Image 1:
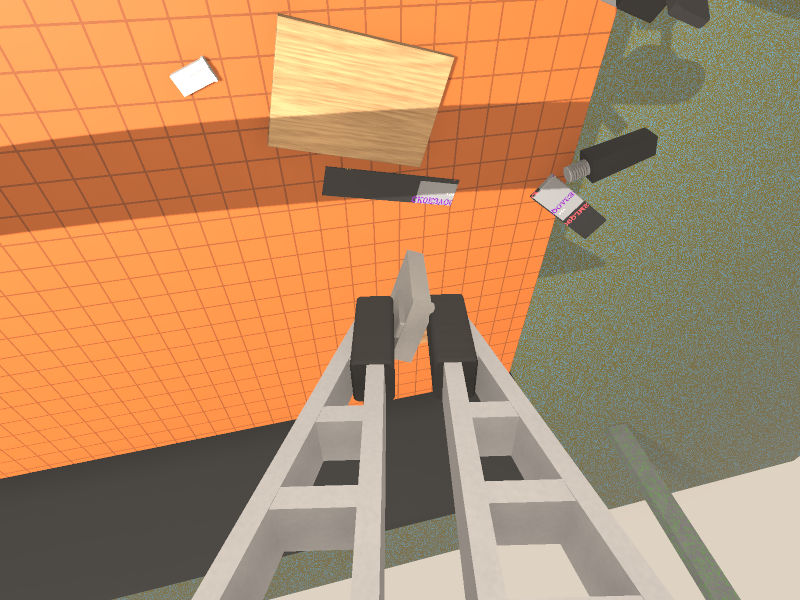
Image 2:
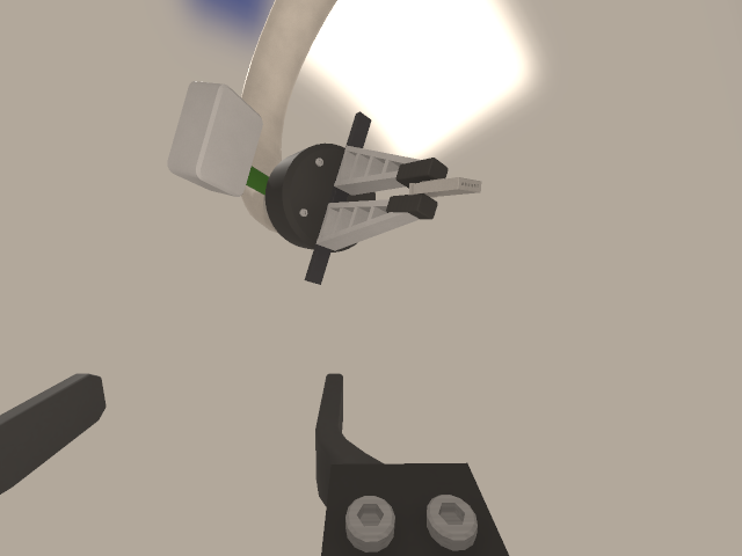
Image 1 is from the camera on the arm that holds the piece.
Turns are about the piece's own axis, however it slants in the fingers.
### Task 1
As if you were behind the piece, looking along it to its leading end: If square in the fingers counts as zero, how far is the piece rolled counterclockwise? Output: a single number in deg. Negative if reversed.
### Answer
-19
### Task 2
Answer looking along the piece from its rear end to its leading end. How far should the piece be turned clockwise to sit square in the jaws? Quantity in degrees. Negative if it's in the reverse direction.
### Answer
-19
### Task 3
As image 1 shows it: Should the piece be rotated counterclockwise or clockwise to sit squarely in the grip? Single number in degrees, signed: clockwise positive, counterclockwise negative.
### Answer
-19
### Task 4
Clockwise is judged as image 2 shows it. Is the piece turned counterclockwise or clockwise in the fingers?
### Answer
counterclockwise
